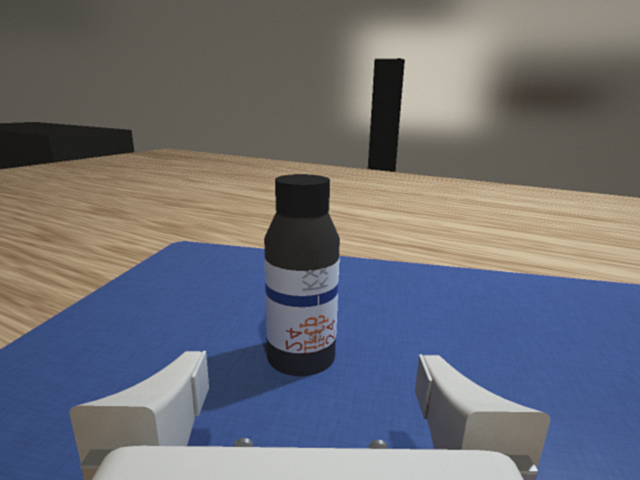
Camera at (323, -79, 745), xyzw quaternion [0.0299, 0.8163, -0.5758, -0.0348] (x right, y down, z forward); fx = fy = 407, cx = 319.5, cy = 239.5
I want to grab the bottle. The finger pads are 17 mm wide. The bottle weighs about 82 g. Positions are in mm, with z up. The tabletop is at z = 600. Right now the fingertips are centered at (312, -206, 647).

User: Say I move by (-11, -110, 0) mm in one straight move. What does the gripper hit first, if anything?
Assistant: The bottle

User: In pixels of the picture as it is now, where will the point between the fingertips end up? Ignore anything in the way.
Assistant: (318, 259)

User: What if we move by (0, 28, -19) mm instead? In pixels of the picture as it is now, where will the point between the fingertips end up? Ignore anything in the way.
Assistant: (317, 473)

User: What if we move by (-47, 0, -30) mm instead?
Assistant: (423, 427)

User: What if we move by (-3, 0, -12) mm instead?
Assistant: (320, 396)
